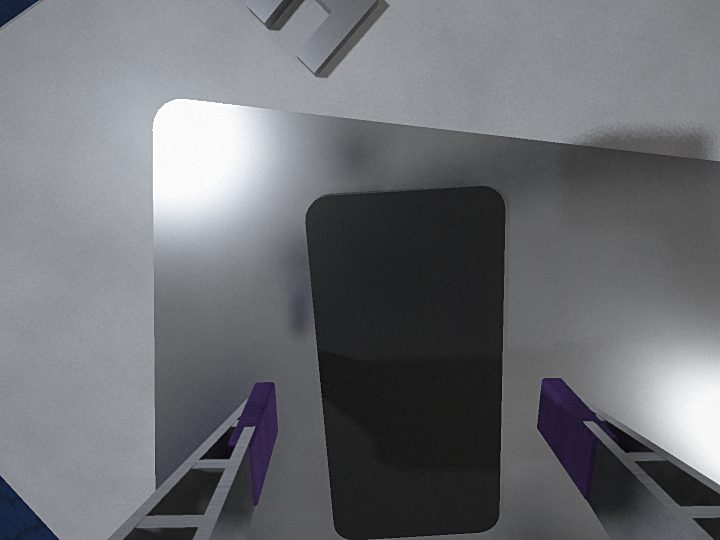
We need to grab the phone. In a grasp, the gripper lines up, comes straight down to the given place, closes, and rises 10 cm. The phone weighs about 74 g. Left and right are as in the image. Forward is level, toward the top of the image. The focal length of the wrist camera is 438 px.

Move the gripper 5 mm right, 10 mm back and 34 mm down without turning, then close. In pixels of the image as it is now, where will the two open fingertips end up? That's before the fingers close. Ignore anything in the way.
[304, 381] and [513, 378]

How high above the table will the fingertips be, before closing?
6 mm

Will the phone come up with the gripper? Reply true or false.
true
